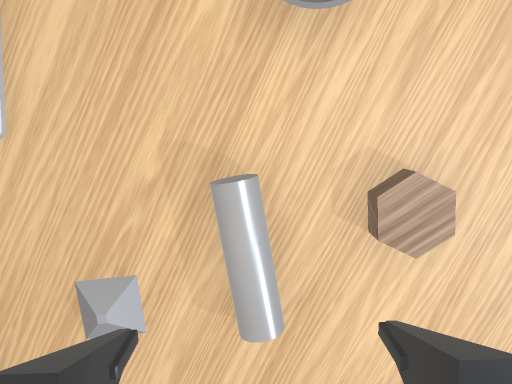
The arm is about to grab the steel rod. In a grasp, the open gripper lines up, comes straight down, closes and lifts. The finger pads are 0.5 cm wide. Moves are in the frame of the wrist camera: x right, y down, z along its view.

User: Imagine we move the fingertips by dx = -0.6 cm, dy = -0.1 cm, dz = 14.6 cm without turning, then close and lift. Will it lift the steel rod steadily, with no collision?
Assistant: Yes

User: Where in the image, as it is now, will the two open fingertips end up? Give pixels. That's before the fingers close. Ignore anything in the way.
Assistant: (193, 257) and (303, 254)

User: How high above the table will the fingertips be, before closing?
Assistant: 1.6 cm
